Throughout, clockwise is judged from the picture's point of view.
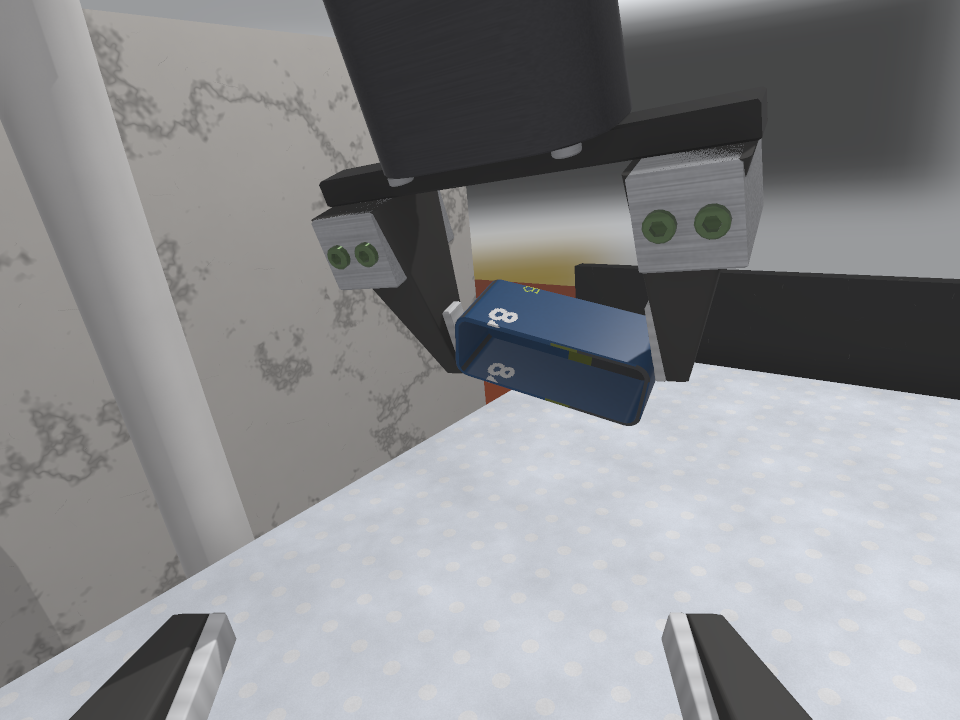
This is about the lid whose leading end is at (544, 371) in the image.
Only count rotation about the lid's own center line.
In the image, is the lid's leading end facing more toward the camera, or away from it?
toward
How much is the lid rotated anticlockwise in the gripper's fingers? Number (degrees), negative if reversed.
-18
